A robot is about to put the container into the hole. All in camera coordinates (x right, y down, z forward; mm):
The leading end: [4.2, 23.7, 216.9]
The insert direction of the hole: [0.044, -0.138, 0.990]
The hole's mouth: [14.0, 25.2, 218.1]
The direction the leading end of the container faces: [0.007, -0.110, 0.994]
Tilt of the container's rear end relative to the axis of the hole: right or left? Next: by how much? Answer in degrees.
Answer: right, 2°
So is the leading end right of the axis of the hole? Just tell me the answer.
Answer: no
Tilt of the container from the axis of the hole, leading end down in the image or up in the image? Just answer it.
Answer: down
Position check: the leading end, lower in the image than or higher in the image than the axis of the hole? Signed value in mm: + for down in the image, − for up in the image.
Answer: -1.6
